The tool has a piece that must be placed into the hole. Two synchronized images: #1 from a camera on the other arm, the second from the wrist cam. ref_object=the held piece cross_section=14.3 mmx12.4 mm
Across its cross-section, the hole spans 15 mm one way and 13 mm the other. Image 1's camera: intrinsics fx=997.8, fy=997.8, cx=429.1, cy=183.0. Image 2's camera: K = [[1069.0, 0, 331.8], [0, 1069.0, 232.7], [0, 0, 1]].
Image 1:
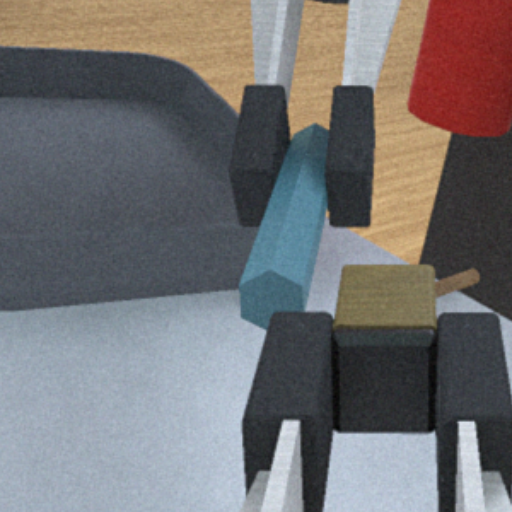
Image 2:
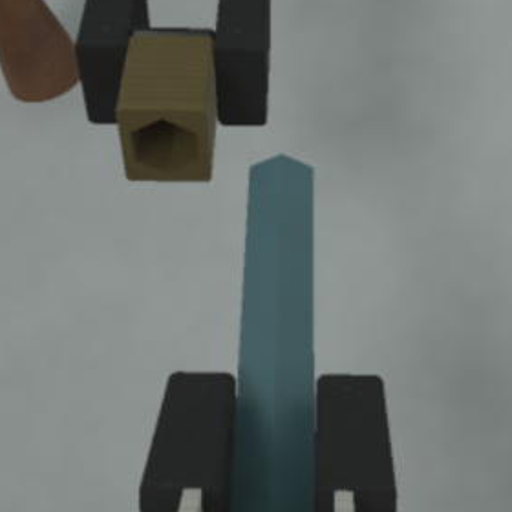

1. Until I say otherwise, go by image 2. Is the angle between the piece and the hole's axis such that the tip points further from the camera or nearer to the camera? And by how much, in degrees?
0.0°
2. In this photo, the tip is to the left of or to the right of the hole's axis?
right
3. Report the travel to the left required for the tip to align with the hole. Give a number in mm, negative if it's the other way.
23
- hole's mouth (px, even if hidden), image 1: (388, 310)
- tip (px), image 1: (271, 302)
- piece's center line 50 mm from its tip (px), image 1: (299, 204)
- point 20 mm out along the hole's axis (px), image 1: (390, 264)
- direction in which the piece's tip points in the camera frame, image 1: [0.01, 0.36, -0.93]
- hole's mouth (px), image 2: (165, 146)
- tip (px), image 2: (281, 180)
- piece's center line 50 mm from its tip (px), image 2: (275, 397)
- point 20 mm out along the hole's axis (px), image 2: (155, 221)
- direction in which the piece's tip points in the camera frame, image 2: [-0.01, -0.74, 0.67]
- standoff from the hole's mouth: 7 mm
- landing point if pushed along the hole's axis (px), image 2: (282, 155)
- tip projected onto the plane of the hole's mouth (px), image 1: (266, 319)
